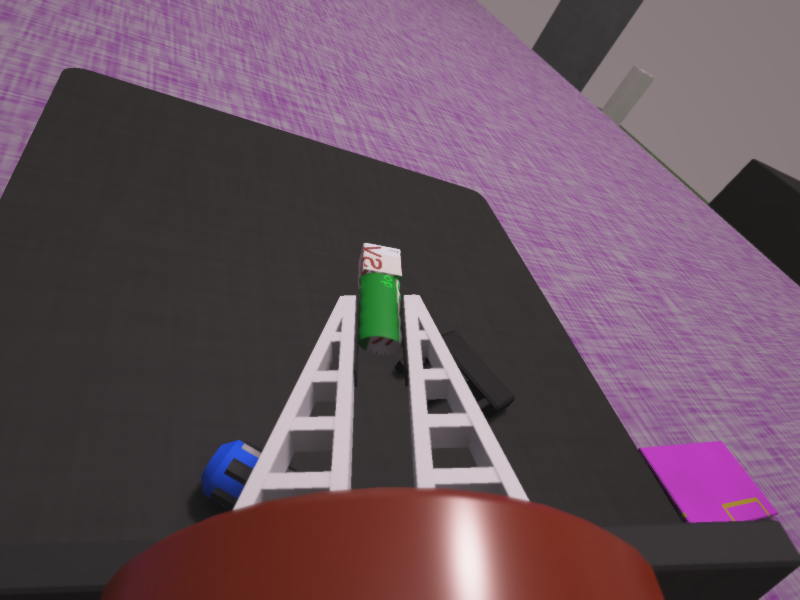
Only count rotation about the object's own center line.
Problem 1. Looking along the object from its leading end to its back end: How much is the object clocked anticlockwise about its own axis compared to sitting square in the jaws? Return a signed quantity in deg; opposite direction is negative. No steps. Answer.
14
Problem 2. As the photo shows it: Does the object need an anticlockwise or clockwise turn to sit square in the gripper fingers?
anticlockwise
